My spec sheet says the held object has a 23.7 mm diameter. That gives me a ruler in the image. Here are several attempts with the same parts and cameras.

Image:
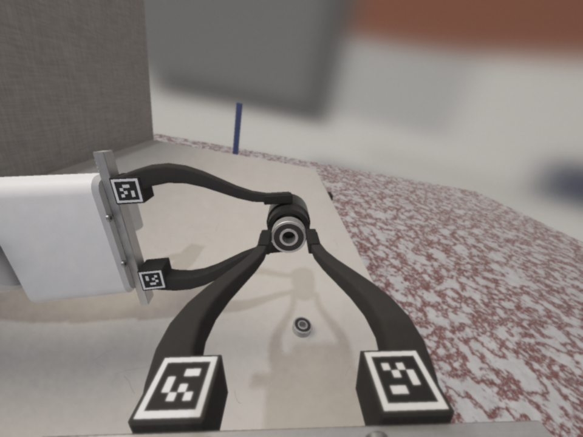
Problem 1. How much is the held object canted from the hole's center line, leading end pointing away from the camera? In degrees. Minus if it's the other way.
0
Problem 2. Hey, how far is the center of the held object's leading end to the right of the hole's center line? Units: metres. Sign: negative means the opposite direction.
0.0000
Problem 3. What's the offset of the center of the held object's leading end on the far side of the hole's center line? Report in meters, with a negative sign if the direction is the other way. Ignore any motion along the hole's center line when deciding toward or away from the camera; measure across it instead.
0.0000
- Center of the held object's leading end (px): (288, 232)
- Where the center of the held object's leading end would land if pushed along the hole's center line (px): (288, 229)
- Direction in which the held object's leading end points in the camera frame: [-0.02, -0.37, 0.93]

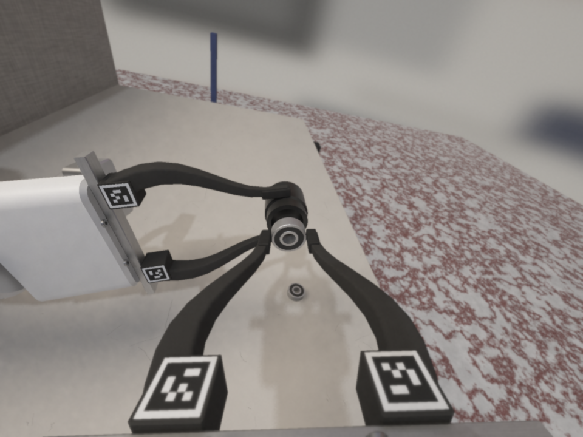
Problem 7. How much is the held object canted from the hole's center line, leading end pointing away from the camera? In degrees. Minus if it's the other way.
0
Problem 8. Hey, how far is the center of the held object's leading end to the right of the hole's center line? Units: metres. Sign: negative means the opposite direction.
0.0000
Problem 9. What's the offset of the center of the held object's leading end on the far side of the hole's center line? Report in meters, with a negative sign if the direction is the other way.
-0.0002
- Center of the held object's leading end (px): (288, 231)
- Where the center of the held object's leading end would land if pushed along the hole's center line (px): (287, 222)
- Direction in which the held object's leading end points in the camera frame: [-0.08, -0.56, 0.82]

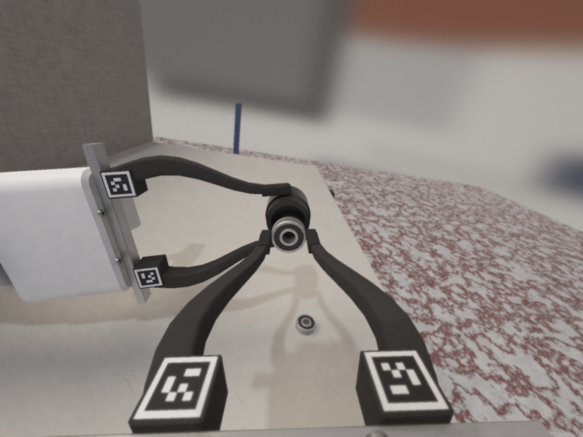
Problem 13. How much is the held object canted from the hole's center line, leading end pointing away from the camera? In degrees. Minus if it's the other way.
0
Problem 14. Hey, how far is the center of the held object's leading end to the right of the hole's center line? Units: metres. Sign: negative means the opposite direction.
0.0002
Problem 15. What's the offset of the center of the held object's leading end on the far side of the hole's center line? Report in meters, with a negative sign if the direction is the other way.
0.0077
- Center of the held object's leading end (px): (288, 232)
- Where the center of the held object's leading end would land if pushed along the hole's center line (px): (288, 231)
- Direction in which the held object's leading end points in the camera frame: [-0.02, -0.37, 0.93]

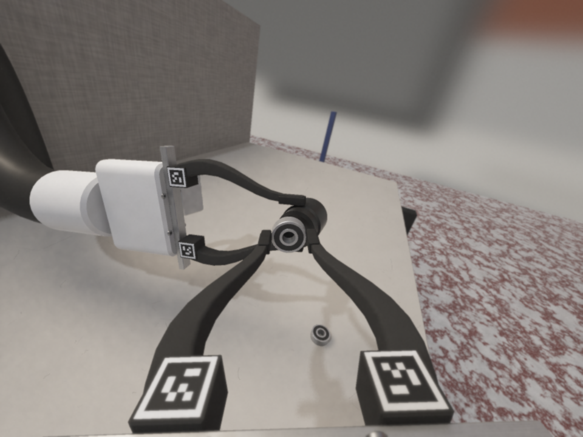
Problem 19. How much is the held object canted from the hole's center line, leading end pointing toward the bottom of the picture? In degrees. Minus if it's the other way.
-2
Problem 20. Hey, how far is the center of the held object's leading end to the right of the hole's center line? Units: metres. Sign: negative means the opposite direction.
0.0001
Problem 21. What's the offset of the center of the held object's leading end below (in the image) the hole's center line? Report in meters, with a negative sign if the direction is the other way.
-0.0040
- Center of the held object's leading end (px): (288, 232)
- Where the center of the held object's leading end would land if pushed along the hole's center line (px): (295, 225)
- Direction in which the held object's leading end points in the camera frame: [-0.02, -0.37, 0.93]

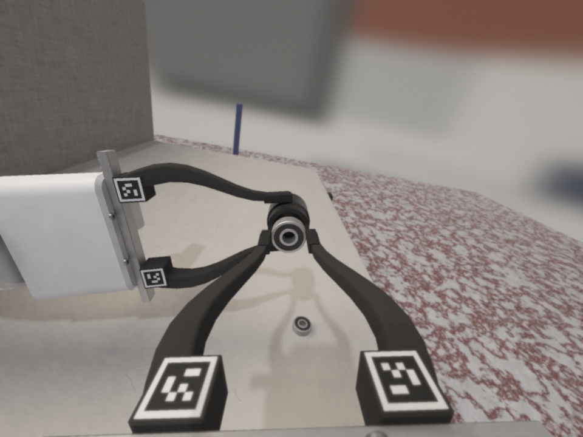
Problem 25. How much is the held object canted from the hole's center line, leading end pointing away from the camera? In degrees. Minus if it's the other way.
0
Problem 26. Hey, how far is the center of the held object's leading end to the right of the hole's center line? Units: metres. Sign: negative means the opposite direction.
0.0000
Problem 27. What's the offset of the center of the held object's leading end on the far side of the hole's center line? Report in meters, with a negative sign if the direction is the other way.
0.0000
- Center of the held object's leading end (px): (288, 232)
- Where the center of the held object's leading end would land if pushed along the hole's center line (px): (288, 227)
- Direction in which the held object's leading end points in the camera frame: [-0.02, -0.37, 0.93]
